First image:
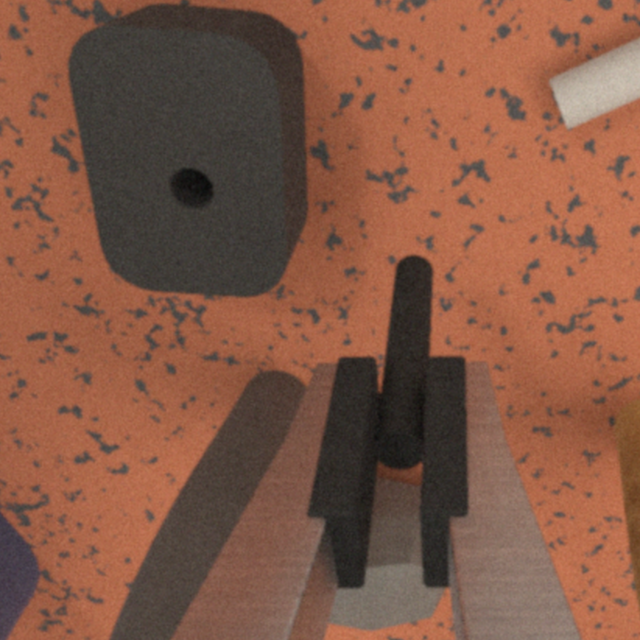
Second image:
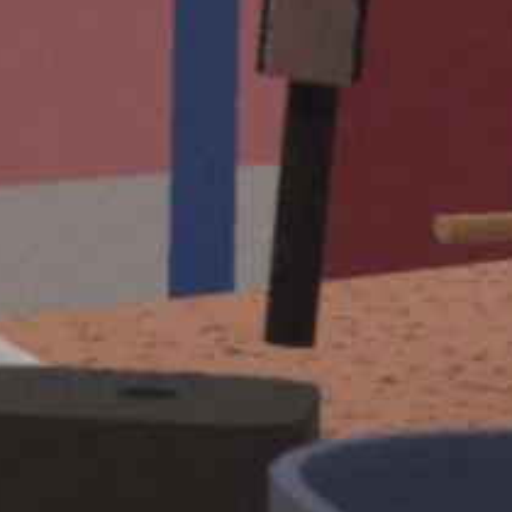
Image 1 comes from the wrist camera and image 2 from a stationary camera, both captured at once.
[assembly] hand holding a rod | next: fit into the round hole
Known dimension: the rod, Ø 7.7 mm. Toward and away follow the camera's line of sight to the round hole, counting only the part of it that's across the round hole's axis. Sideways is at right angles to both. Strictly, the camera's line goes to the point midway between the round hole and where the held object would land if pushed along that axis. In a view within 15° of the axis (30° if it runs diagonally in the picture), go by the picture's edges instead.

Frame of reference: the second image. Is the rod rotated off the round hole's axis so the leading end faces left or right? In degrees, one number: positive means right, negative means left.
-4.3

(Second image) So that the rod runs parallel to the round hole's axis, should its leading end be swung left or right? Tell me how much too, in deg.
4.3° right

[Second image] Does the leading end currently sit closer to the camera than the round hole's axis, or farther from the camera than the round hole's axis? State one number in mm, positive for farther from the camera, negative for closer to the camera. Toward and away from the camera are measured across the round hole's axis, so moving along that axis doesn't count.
40.4

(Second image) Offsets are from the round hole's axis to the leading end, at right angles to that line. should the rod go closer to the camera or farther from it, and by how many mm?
closer to the camera, 40.4 mm

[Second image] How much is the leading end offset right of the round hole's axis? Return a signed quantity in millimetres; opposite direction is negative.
19.5

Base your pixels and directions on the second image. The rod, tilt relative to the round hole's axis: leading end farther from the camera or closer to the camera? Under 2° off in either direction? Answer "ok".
ok
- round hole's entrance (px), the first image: (191, 189)
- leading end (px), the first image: (414, 271)
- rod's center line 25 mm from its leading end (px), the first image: (408, 343)
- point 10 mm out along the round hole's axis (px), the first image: (175, 208)
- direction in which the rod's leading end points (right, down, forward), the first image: [-0.01, -0.60, 0.80]
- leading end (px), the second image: (289, 343)
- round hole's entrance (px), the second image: (148, 393)
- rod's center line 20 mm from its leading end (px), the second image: (301, 207)
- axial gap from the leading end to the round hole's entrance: 0.4 mm
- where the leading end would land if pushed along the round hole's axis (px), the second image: (289, 346)
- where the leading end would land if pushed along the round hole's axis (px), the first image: (414, 270)
